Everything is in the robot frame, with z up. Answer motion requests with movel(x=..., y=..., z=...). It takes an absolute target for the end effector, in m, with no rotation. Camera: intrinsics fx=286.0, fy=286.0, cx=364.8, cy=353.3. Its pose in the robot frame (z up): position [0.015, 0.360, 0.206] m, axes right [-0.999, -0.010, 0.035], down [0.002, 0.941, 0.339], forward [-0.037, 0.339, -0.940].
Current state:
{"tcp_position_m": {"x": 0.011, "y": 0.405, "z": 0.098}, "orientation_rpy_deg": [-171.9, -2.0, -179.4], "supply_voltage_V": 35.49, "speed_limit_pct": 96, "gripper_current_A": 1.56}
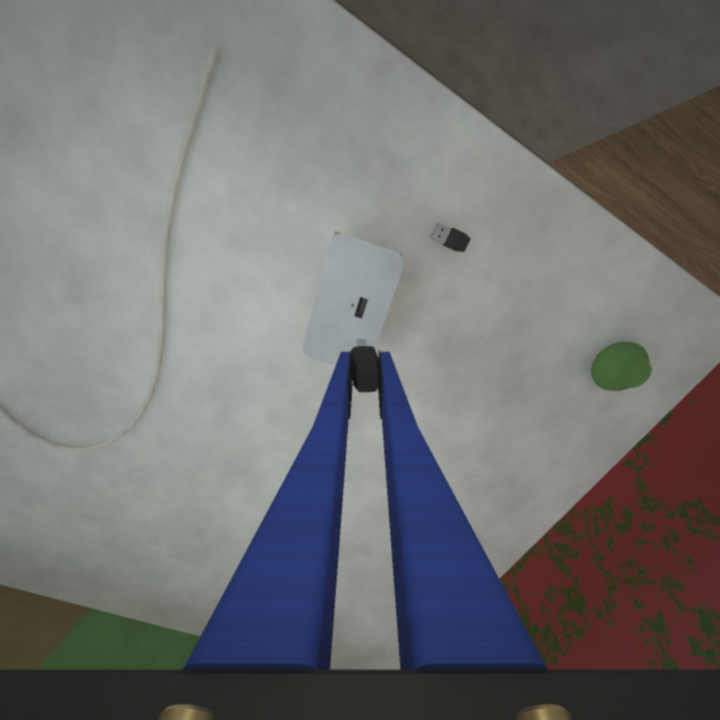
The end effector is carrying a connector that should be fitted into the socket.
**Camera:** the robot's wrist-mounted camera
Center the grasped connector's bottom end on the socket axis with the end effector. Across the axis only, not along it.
movel(x=0.010, y=0.394, z=0.098)
